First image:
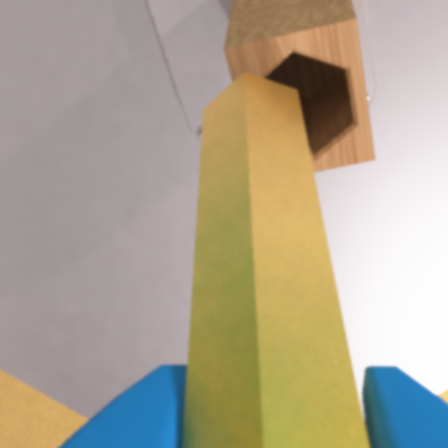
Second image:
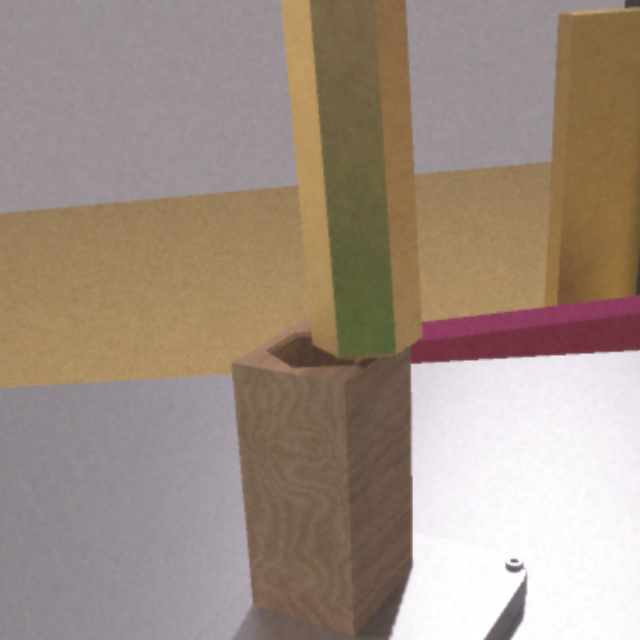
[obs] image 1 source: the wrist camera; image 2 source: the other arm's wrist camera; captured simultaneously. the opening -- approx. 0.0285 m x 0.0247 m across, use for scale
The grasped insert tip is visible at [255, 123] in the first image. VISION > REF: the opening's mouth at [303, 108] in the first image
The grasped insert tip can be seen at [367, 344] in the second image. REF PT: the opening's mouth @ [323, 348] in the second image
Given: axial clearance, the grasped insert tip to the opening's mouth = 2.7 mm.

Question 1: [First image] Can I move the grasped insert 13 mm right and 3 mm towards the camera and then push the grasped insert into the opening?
No. Swing the grasped insert's tail end 3° left, pivoting on its tip. Twist it 2° counterclockwise, as seen from its tail end. Then make that move, and slide it straight in.
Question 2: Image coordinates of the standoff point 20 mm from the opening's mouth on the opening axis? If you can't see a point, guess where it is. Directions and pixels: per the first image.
[306, 141]
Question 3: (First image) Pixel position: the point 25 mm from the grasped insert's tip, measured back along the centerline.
[258, 169]
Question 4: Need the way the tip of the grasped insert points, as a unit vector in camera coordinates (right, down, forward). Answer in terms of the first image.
[-0.07, -0.68, 0.73]
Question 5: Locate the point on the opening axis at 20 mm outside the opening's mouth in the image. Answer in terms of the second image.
[319, 274]
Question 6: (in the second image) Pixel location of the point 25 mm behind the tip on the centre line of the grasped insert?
[360, 248]
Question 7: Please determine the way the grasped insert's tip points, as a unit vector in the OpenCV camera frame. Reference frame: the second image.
[0.09, 0.93, 0.36]
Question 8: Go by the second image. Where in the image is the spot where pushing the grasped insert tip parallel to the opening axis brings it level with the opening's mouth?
[367, 354]
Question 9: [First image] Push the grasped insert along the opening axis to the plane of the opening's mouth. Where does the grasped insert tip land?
[255, 119]
